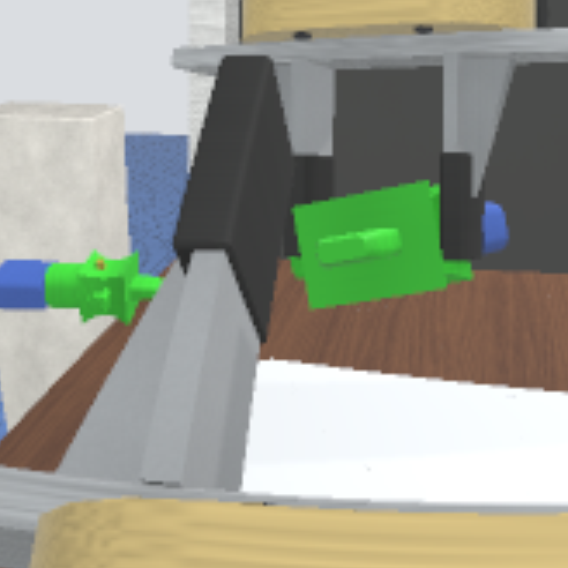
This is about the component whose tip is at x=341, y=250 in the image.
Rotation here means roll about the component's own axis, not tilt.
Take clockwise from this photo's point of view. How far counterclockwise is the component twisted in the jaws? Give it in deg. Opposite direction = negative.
+10.8
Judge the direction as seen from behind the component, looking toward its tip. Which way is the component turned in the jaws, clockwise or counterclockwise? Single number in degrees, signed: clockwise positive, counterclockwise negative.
+10.8
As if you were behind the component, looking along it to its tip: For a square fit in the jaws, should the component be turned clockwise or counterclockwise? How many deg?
counterclockwise, 10.8°
